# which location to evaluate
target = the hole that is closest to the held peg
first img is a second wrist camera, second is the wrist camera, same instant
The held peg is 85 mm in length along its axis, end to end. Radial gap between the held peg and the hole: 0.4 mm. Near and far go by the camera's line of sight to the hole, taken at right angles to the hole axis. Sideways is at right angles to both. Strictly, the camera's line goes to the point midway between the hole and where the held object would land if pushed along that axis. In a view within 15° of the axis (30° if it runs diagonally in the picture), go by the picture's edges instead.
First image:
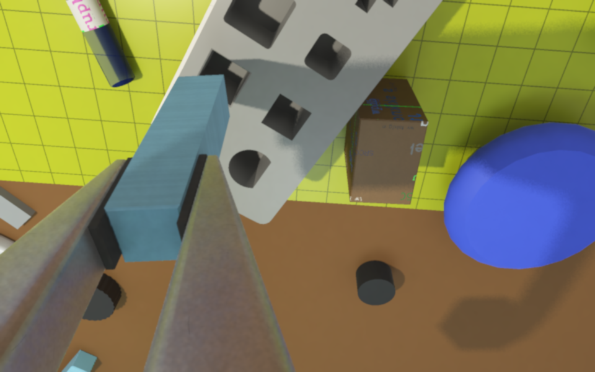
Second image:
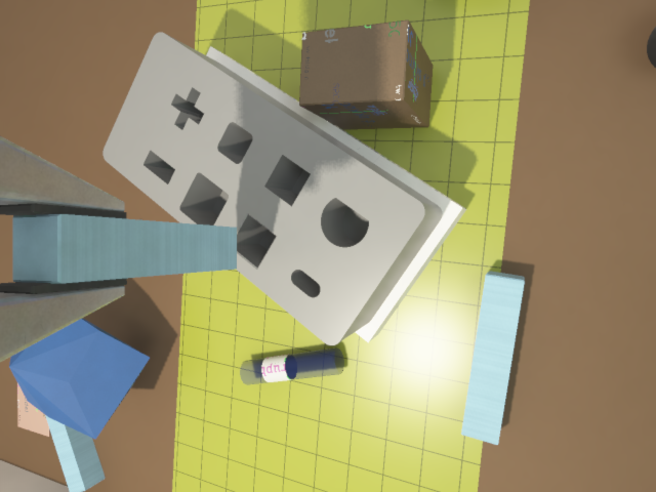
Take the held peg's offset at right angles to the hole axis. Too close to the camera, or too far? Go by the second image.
Too far.
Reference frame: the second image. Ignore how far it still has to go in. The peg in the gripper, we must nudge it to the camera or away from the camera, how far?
To the camera, 1.5 mm.
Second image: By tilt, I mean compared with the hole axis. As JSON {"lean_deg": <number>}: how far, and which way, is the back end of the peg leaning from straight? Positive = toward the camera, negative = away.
{"lean_deg": 2.1}
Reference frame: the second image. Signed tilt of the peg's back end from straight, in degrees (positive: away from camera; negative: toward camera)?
-2.1°
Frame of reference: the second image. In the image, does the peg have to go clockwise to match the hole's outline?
Yes.
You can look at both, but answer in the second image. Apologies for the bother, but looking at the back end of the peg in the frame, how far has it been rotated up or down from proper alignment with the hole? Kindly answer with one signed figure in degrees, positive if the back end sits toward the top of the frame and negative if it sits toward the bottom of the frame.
+2.6°
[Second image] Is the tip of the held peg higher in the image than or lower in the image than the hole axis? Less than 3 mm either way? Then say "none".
none
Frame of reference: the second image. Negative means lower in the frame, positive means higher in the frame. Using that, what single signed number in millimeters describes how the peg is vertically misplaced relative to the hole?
-2.2 mm
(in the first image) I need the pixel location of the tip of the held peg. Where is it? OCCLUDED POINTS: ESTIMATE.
[204, 96]
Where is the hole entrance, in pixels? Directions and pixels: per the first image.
[221, 79]
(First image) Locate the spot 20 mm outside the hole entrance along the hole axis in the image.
[212, 95]
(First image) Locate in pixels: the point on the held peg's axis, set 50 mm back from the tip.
[179, 162]
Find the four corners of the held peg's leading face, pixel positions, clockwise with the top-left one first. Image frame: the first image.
[180, 77], [222, 75], [228, 114], [188, 116]
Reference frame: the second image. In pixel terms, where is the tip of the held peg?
[219, 248]
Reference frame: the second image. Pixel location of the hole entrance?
[252, 241]
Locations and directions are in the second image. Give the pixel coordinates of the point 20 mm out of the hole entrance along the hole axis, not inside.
[227, 242]
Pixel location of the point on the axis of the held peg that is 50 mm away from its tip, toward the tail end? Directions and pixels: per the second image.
[133, 248]
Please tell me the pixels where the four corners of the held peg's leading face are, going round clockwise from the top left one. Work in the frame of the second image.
[203, 229], [236, 228], [236, 267], [203, 267]
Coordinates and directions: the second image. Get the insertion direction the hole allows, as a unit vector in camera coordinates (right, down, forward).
[0.39, -0.04, 0.92]
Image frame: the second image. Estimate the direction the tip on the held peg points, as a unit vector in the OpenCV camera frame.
[0.36, 0.00, 0.93]
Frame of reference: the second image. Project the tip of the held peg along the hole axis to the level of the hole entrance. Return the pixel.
[249, 245]
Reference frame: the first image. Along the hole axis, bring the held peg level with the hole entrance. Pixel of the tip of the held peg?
[216, 76]
